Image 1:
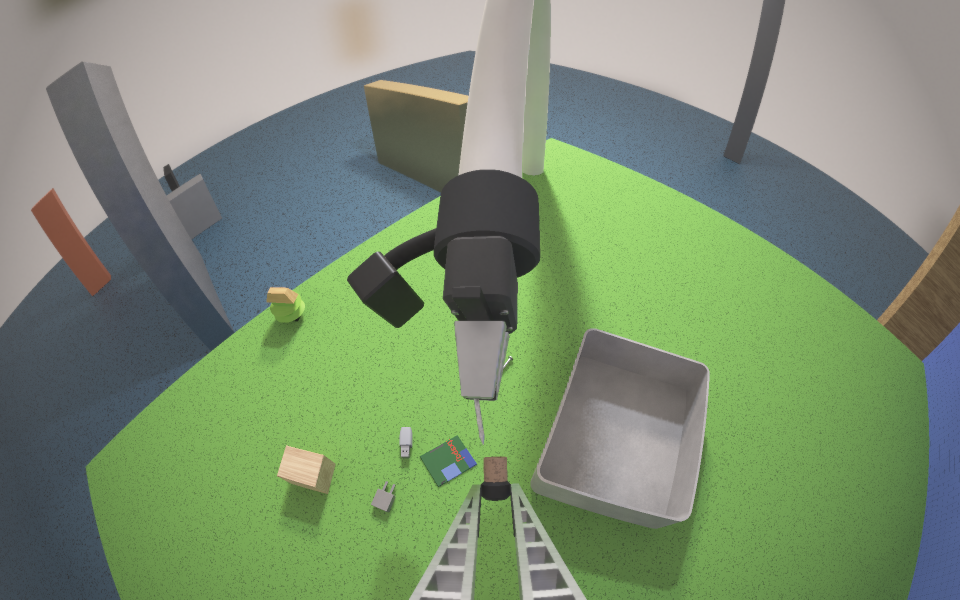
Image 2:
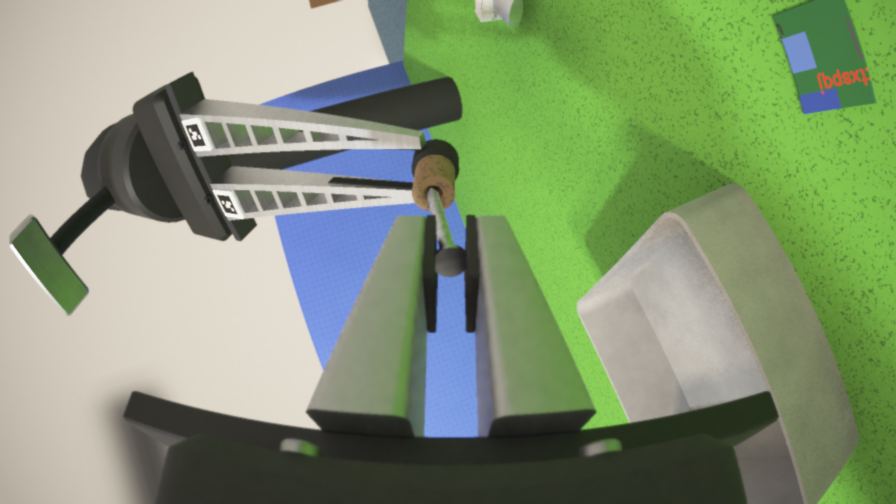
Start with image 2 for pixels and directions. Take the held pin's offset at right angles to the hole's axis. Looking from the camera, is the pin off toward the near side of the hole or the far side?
Near side

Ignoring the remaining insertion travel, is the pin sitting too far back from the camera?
No.

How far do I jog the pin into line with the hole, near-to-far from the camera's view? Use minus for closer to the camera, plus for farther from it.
+7 mm

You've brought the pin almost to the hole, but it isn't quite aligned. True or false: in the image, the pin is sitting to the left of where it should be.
True

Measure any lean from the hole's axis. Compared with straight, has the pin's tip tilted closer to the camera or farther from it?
Farther from the camera.

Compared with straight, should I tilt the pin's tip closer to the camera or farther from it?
Closer to the camera.

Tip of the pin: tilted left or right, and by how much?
Left by 8°

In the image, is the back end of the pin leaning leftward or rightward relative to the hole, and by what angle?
Rightward, 8°
